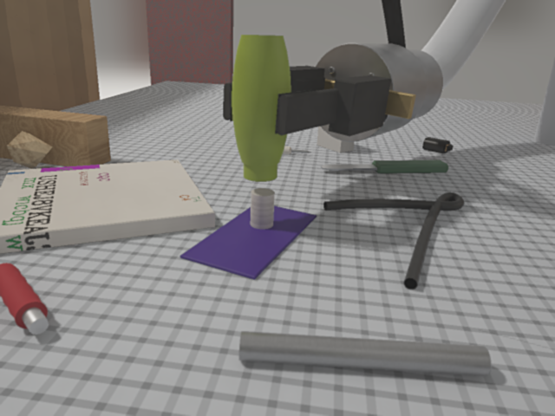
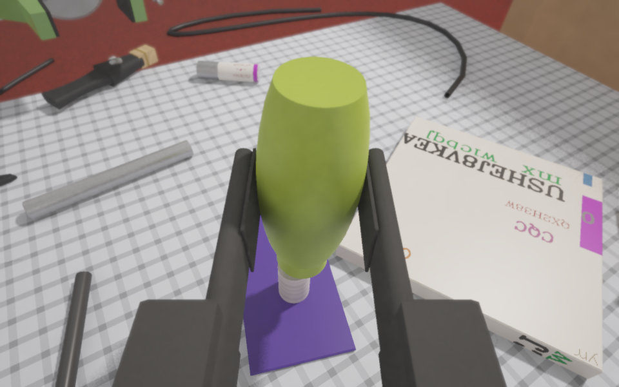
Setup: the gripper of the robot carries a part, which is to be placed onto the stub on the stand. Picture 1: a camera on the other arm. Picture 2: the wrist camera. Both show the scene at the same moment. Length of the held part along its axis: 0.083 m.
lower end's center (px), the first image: (260, 176)
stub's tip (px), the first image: (262, 192)
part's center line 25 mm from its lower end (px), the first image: (261, 137)
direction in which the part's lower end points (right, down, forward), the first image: [-0.02, 0.93, 0.36]
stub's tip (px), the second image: (294, 265)
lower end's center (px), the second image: (302, 256)
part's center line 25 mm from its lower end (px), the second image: (305, 220)
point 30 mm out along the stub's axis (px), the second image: (295, 224)
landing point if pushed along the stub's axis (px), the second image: (301, 267)
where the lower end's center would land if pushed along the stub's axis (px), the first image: (260, 190)
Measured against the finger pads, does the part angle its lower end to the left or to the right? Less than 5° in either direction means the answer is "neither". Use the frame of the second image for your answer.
neither
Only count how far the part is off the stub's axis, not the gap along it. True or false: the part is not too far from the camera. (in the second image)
True
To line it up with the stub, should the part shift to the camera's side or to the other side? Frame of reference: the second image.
the other side
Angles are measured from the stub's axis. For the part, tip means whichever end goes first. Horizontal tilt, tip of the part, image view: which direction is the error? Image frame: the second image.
Left
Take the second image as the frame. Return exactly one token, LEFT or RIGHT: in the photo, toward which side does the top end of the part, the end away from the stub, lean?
RIGHT
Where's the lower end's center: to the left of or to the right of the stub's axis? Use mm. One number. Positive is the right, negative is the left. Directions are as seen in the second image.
3
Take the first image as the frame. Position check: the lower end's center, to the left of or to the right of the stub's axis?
left
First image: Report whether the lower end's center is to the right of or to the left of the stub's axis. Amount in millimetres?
2 mm left
